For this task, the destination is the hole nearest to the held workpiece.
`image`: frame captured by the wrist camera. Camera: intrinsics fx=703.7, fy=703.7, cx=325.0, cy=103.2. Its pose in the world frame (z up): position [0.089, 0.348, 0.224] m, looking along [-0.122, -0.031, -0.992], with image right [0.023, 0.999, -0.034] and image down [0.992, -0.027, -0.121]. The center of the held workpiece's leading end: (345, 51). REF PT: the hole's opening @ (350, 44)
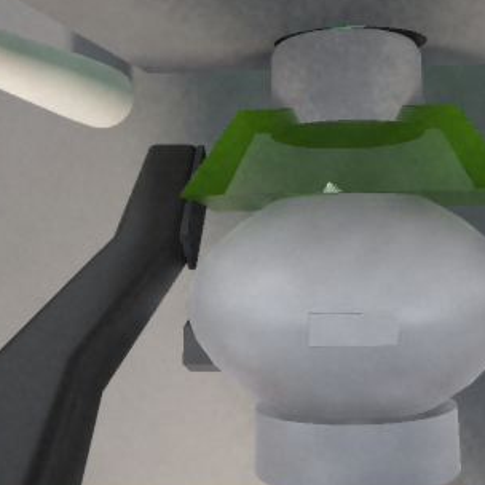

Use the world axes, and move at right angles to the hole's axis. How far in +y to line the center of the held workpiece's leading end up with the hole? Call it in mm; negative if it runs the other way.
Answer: 1.0

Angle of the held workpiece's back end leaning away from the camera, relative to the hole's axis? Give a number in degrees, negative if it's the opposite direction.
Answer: -6.4

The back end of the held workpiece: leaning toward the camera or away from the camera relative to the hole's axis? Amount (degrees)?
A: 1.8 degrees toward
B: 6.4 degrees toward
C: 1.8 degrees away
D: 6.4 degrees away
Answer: B

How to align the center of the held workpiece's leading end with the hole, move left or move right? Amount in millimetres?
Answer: 1.0 mm right

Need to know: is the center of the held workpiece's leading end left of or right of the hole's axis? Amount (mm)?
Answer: 1.0 mm left

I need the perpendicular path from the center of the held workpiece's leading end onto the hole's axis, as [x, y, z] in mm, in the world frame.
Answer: [0.0, 1.0, -0.8]

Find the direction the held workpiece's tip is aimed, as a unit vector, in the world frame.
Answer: [-0.99, 0.00, -0.11]
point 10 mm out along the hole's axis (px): (351, 94)
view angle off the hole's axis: 78.2 degrees
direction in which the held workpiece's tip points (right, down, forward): [-0.02, -0.97, 0.23]
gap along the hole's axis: 1.7 mm
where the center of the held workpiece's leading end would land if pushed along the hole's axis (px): (345, 43)
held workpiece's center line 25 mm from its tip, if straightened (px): (348, 181)
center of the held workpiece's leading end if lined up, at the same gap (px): (350, 52)
